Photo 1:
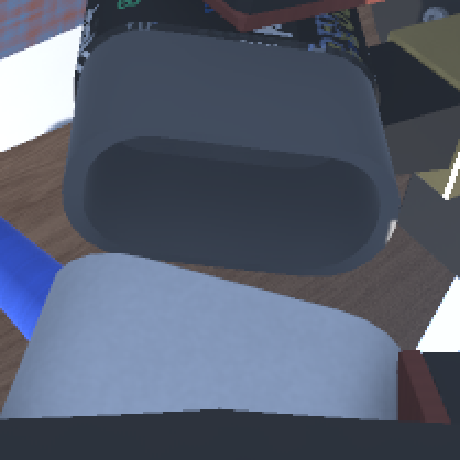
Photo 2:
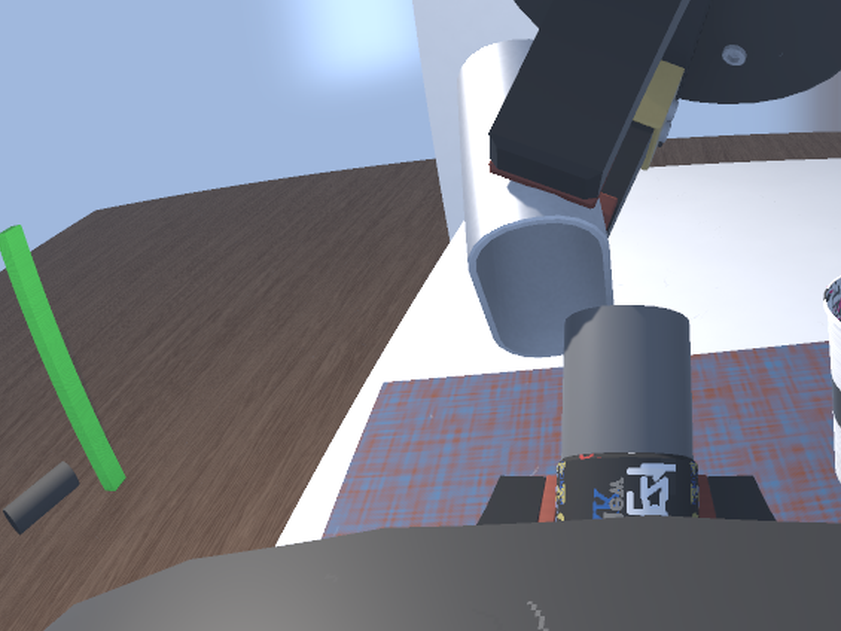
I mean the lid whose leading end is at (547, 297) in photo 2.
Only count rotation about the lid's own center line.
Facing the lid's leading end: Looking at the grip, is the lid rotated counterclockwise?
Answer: Yes
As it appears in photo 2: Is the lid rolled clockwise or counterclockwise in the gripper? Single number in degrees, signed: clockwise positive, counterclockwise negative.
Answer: -7.2
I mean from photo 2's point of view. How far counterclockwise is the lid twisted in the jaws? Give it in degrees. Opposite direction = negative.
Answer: 7.2
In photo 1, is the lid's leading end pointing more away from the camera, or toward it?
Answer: Away
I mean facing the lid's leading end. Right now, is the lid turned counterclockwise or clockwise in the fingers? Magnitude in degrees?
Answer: Counterclockwise, 7.2 deg
